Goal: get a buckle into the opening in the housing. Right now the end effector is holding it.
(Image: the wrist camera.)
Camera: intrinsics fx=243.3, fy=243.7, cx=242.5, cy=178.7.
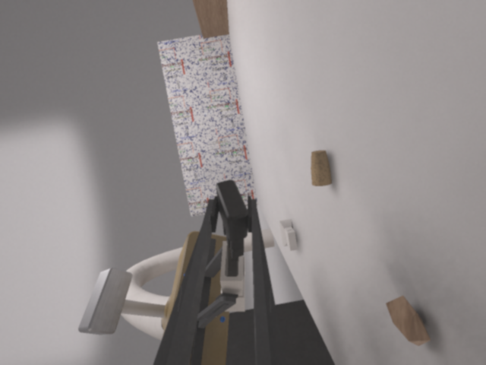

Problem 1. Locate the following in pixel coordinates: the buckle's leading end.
(233, 243)
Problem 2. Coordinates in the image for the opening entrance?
(232, 259)
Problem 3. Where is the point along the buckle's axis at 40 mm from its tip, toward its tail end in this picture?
(231, 204)
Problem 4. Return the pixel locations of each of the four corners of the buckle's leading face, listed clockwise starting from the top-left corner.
(223, 232), (234, 229), (243, 255), (232, 259)
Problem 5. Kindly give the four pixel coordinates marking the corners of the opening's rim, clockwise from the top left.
(226, 244), (239, 244), (238, 276), (224, 276)
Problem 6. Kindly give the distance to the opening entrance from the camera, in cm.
16.7 cm
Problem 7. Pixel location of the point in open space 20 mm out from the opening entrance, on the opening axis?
(230, 244)
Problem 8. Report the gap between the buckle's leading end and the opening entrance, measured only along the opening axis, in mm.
11 mm
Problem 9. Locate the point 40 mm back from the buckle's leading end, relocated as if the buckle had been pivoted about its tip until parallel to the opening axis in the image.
(230, 204)
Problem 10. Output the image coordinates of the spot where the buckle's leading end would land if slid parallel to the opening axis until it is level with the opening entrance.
(233, 252)
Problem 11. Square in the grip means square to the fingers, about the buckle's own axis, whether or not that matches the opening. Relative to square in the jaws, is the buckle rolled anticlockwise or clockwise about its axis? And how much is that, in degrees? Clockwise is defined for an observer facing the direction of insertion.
anticlockwise, 20°
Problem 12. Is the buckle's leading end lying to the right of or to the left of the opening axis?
right
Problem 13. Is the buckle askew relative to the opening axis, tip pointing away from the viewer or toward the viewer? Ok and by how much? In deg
away, 1°
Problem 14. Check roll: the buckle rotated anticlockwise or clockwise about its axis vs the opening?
anticlockwise
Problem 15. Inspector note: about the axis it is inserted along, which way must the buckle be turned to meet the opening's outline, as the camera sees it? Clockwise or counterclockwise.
clockwise
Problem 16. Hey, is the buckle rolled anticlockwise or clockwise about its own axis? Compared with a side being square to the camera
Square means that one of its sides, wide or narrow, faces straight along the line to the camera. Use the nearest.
anticlockwise
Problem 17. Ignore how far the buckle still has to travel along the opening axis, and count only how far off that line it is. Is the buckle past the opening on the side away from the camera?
Yes
